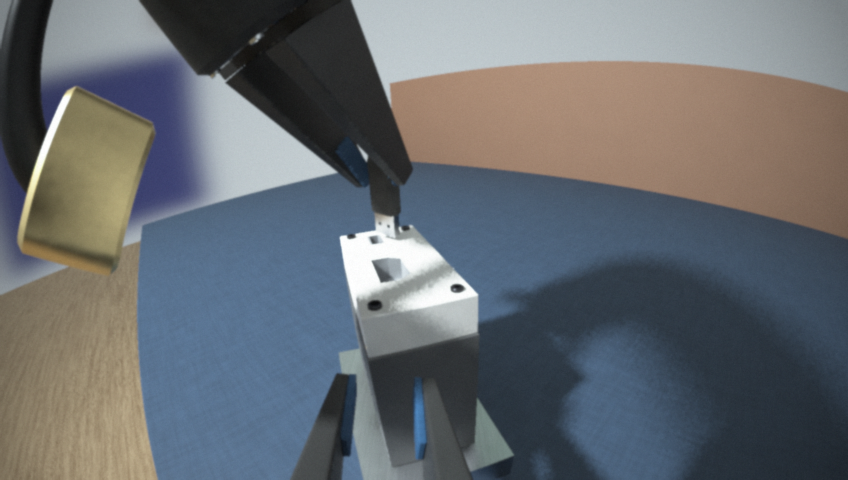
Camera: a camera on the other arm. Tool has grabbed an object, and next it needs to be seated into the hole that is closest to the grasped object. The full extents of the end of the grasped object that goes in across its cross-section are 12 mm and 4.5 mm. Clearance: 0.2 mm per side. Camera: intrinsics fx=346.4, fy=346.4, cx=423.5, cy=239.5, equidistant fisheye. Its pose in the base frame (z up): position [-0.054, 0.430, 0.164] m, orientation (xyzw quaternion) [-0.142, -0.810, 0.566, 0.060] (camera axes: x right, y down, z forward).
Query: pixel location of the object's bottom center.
(388, 233)

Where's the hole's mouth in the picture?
(375, 239)

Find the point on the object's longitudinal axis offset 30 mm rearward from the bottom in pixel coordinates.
(383, 176)

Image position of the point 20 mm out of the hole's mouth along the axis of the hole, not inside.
(370, 201)

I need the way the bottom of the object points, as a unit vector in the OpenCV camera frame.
[0.02, 0.86, 0.51]

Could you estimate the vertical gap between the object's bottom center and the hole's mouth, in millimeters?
3 mm

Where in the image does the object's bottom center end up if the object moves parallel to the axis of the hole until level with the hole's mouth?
(388, 239)

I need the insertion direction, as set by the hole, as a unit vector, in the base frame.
[0.00, 0.00, -1.00]

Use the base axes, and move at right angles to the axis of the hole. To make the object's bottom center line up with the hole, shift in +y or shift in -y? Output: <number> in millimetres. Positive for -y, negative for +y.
3

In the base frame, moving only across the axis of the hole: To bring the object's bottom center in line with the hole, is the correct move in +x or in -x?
+x

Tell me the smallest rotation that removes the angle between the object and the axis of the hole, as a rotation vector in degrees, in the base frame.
[10, -1, 0]

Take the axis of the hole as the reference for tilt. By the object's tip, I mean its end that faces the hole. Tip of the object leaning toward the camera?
No

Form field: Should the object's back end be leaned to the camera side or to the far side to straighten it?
The back end should be leaned 10° to the far side.

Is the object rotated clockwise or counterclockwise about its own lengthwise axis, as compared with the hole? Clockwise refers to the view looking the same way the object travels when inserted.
counterclockwise

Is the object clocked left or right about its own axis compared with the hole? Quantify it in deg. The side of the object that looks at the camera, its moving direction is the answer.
right, 38°
